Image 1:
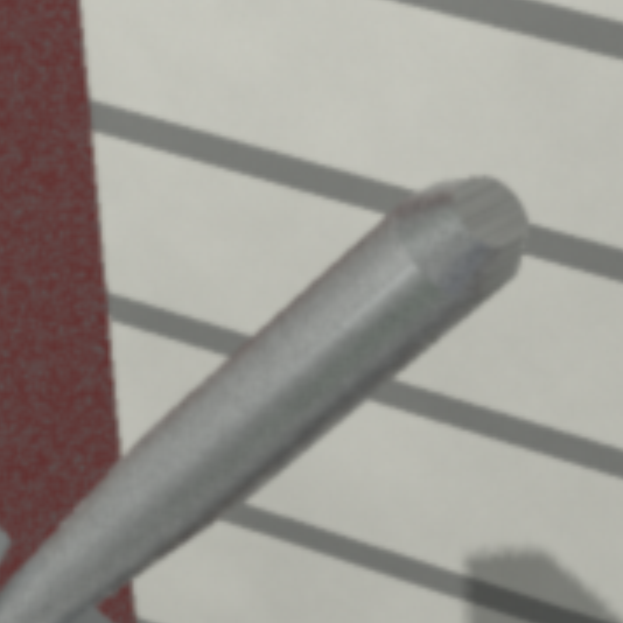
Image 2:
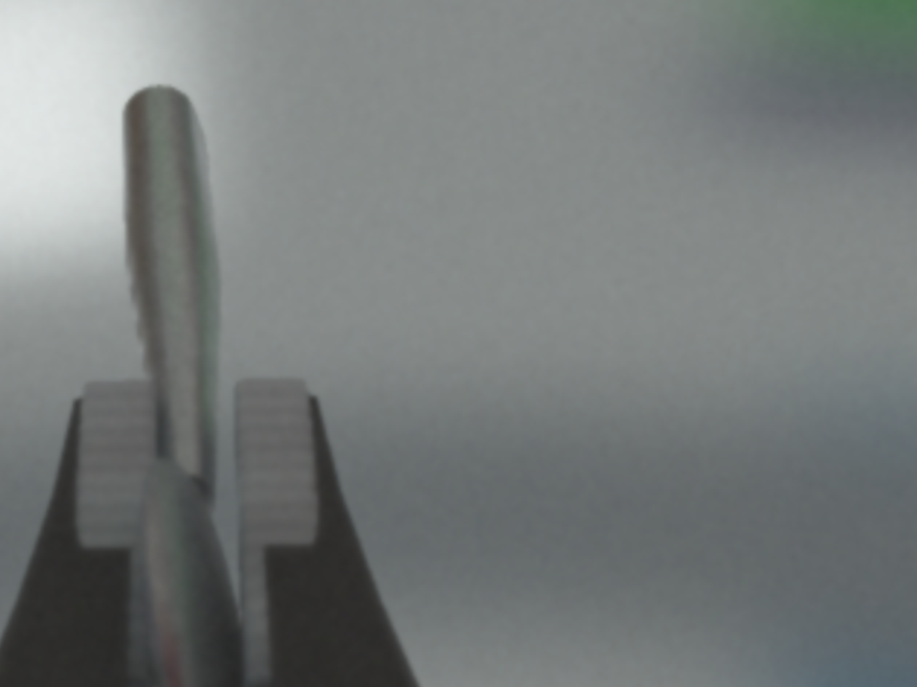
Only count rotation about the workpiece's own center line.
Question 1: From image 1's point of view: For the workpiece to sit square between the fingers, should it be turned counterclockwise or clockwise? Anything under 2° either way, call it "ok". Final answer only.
counterclockwise
